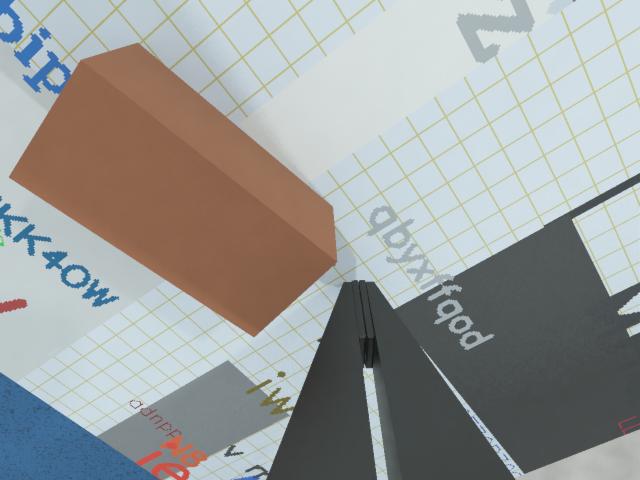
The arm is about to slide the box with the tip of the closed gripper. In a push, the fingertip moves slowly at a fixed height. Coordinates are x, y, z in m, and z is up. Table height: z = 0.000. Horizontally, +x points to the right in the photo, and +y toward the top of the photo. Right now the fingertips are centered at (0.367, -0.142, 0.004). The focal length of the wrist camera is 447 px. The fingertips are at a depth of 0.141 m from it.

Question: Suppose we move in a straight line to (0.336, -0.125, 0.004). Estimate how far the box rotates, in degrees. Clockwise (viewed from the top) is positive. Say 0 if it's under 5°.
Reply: 15

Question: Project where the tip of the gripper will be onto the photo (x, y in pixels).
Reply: (255, 248)

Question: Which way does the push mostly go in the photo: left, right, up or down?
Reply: left

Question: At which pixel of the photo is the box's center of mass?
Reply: (197, 194)

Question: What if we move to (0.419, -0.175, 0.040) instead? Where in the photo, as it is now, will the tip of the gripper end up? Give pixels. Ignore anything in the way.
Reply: (545, 464)

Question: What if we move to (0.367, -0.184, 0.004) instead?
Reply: (353, 388)

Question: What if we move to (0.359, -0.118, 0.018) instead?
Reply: (334, 251)
